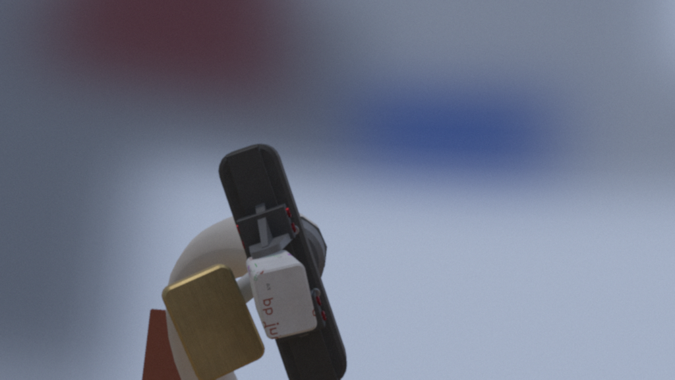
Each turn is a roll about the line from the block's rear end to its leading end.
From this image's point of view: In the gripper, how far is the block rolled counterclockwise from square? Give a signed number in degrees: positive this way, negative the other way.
-6

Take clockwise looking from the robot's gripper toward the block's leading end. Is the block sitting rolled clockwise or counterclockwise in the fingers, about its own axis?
Counterclockwise

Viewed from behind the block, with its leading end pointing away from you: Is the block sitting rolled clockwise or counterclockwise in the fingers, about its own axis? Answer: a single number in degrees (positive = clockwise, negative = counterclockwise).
-6

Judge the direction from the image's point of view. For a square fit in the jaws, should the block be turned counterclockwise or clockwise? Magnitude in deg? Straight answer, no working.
Counterclockwise, 6°
